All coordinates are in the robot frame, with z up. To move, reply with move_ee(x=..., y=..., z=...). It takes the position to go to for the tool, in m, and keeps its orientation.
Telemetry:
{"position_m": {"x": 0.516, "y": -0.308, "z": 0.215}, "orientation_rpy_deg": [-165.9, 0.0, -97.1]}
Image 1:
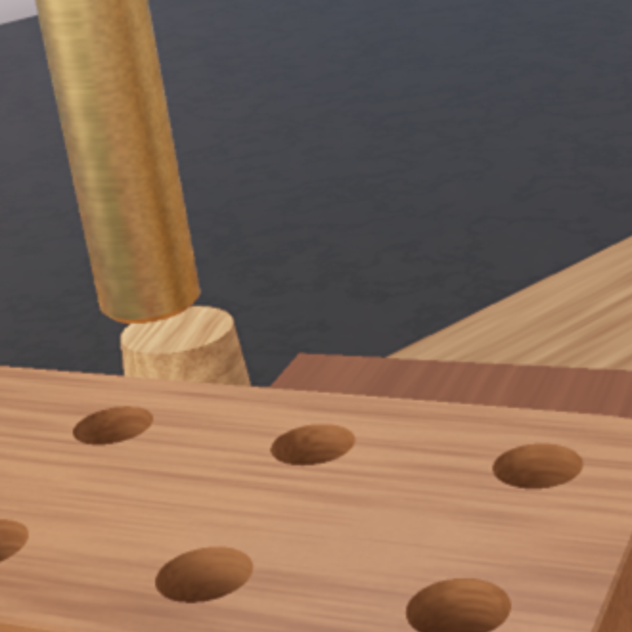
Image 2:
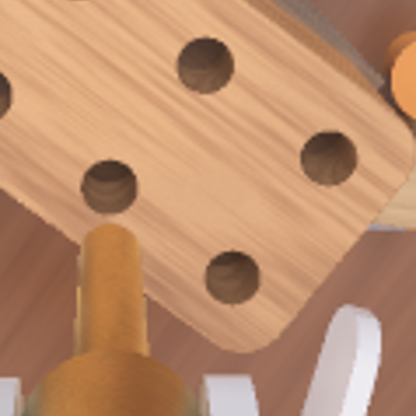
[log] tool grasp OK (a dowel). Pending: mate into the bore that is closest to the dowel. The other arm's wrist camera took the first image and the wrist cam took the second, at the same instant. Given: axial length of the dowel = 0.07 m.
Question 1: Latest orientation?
[-165.9, 0.0, -97.1]
